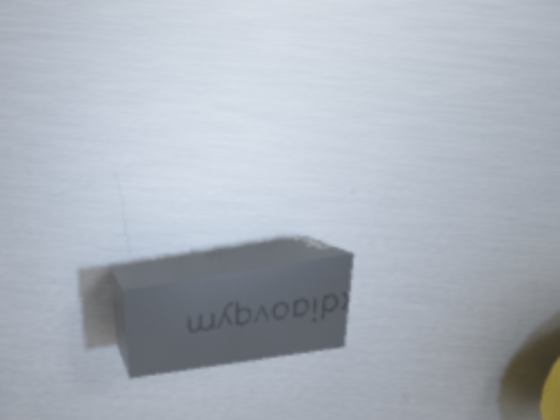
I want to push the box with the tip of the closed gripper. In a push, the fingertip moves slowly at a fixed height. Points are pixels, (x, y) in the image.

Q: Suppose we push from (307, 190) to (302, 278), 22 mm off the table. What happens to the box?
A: It slides, and turns clockwise by about 25° (seen from above).
